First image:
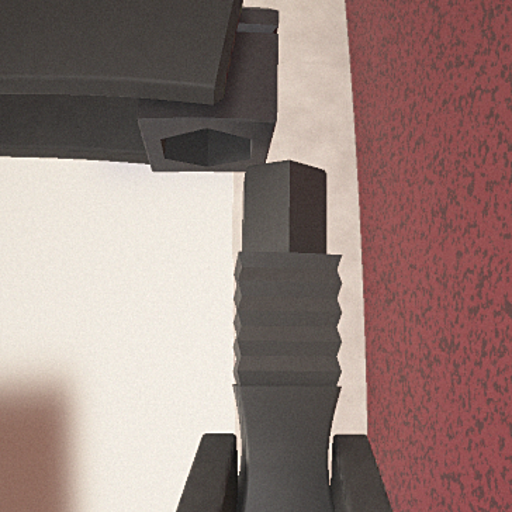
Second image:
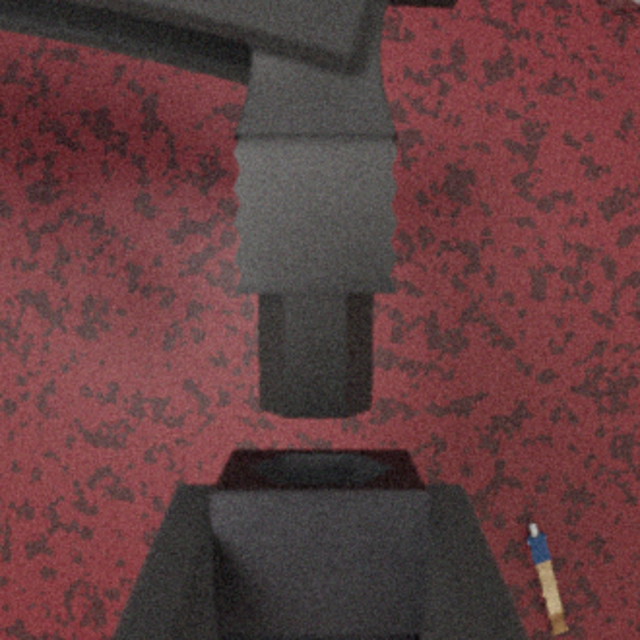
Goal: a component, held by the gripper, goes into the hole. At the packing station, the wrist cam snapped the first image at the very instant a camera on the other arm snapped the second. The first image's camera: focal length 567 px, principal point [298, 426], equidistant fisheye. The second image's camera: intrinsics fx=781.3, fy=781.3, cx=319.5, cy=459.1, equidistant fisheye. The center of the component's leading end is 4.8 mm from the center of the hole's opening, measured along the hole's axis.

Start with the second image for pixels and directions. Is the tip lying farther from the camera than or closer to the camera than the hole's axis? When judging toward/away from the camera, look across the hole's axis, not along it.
Farther
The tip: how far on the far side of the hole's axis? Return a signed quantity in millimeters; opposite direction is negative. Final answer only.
13.2
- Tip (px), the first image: [283, 174]
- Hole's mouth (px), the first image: [207, 149]
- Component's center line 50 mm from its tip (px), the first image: [281, 468]
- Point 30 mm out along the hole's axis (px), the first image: [202, 319]
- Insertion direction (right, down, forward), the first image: [0.00, -1.00, -0.09]
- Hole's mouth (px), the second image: [320, 467]
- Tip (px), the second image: [315, 410]
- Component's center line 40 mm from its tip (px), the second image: [316, 115]
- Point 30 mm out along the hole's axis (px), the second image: [320, 215]
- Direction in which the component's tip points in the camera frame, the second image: [0.00, 0.97, 0.24]
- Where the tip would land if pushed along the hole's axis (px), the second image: [315, 444]
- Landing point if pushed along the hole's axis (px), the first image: [284, 150]
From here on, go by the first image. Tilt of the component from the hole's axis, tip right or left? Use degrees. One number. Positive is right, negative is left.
0
